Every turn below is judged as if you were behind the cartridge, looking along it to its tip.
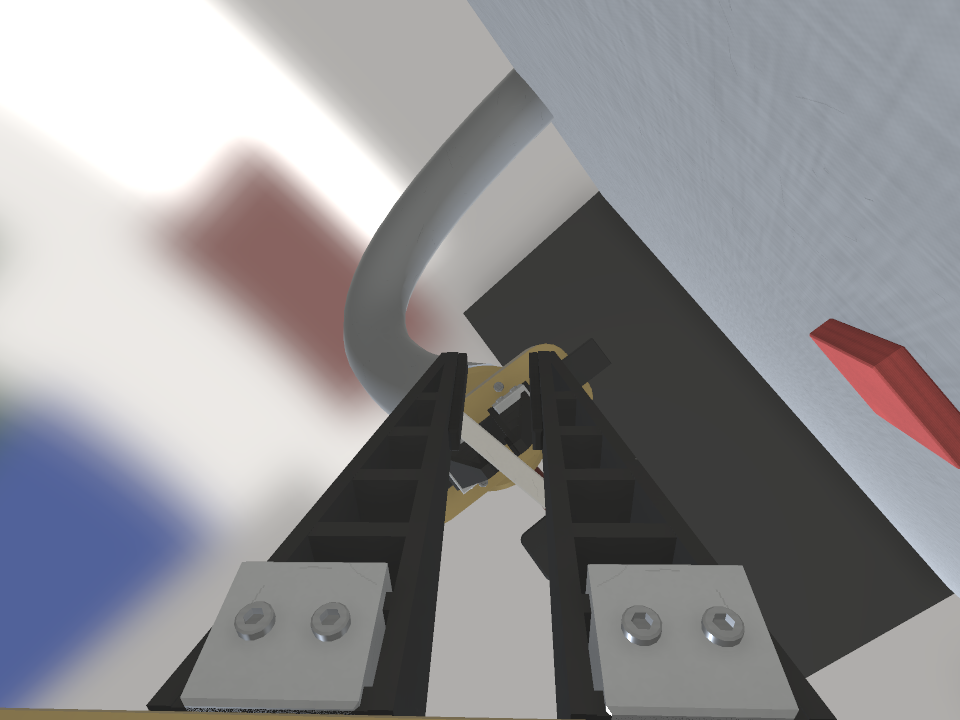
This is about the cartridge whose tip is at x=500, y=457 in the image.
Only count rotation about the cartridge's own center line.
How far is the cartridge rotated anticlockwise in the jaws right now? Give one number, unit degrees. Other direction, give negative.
-13
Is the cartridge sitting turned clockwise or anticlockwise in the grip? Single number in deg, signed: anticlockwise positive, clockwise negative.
-13
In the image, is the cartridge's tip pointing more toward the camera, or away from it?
toward
